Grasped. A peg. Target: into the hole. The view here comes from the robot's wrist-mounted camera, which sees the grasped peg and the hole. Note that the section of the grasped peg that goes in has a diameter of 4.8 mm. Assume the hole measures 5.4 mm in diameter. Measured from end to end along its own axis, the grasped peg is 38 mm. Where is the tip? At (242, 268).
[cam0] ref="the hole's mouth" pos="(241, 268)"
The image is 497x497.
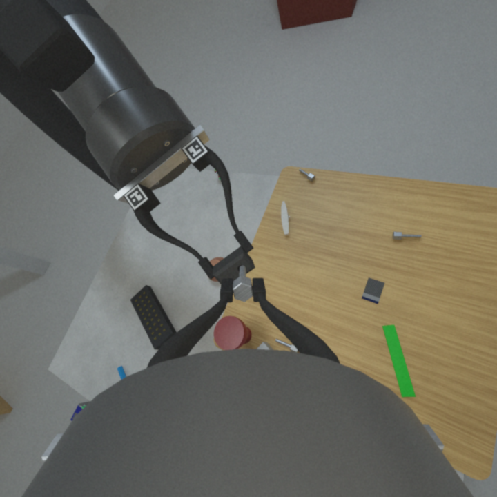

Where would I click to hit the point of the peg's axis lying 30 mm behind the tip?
(242, 287)
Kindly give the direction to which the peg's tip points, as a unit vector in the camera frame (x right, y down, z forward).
[-0.02, -0.33, 0.94]
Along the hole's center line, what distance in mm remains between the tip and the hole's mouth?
8.4 mm
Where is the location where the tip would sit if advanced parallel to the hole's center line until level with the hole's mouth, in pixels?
(241, 264)
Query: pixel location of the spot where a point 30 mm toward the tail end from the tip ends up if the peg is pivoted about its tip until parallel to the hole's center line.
(246, 285)
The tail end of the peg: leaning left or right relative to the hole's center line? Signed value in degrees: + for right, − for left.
-5
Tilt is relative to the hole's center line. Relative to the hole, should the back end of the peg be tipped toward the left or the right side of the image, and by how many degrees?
Toward the right side, 5 degrees
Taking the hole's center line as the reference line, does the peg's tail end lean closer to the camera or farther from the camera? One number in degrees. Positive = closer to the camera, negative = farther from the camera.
-1
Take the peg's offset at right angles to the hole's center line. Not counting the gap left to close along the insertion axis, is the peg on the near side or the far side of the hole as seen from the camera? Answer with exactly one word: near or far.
near
